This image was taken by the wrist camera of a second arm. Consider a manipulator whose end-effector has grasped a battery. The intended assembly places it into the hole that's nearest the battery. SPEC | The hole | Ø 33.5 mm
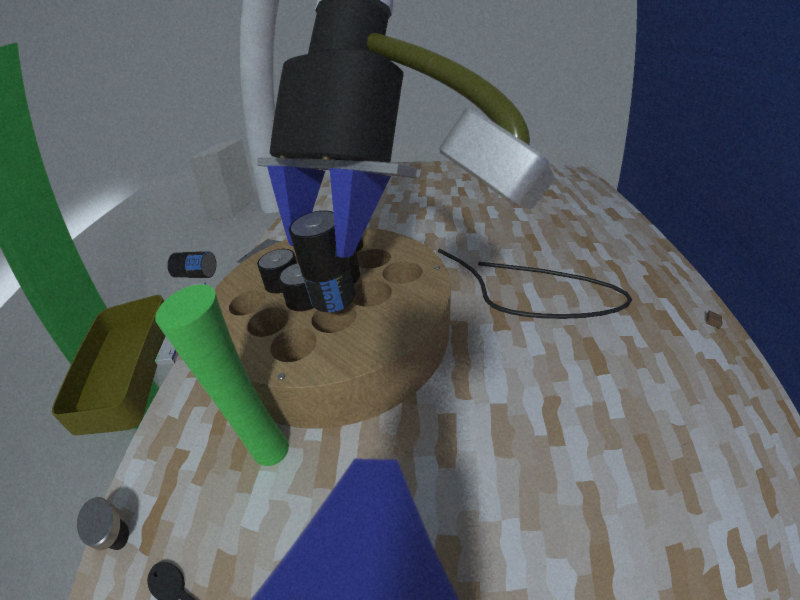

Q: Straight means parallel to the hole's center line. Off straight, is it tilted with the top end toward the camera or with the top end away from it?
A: Top toward
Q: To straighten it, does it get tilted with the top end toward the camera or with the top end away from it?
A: Top away
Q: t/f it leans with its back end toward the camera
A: true
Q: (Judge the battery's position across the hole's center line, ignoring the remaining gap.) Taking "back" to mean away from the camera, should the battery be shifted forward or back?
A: forward
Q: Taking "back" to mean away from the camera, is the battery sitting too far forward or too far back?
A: too far back
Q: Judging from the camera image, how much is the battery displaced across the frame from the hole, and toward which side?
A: 3 mm toward the right
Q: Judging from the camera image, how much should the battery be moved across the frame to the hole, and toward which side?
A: 3 mm toward the left
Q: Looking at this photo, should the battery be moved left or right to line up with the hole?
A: It should be moved left.
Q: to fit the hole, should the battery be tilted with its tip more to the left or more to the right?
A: left
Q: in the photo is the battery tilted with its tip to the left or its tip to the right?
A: right
